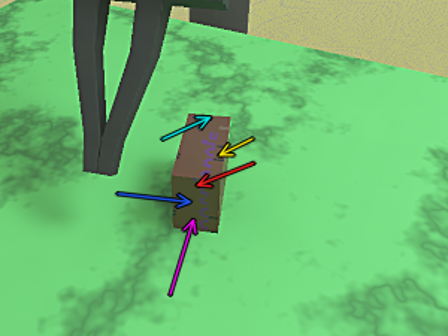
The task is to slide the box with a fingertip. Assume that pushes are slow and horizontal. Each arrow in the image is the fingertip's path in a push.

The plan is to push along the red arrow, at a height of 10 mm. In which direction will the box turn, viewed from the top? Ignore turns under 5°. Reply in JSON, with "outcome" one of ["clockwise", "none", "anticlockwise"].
{"outcome": "anticlockwise"}
